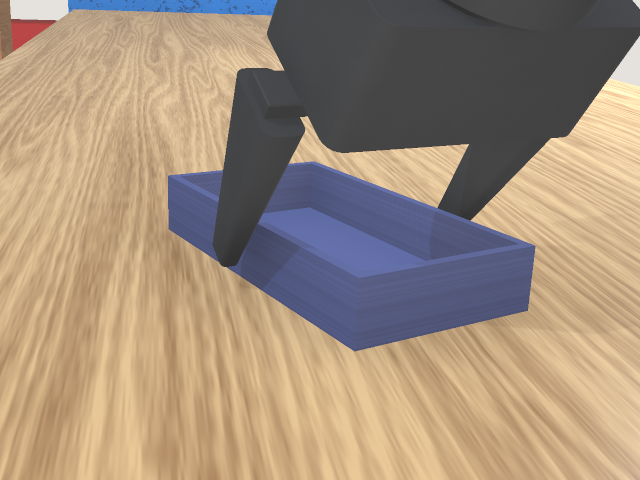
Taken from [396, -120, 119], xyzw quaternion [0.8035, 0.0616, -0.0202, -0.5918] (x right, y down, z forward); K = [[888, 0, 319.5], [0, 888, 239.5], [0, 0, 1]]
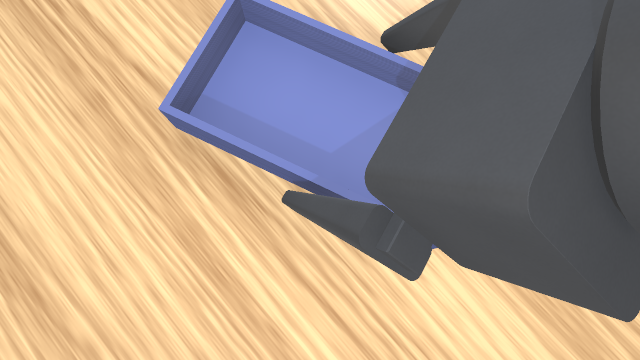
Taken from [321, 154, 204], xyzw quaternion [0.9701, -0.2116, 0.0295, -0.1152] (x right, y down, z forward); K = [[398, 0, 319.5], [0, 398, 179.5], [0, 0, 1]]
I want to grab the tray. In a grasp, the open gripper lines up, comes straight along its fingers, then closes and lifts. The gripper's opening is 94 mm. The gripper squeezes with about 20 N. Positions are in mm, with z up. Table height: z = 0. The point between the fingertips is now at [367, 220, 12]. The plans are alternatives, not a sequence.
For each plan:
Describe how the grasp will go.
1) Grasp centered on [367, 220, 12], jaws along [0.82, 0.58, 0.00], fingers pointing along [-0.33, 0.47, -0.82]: It's held firmly, and lifts cleanly.
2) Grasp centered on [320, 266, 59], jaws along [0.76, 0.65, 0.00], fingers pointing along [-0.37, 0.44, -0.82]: The fingers miss it, and close on air.
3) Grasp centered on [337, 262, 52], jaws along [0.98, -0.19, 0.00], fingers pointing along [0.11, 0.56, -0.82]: The fingers miss it, and close on air.
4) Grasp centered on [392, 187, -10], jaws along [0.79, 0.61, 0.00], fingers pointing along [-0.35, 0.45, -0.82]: A finger hits the table on the way in.
